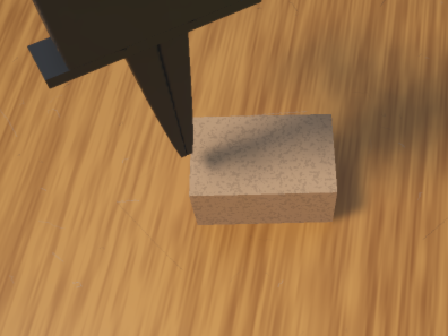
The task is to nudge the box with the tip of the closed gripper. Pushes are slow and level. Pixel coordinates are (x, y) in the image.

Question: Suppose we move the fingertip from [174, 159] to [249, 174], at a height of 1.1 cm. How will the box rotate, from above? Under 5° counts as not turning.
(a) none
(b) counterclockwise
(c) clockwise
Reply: a
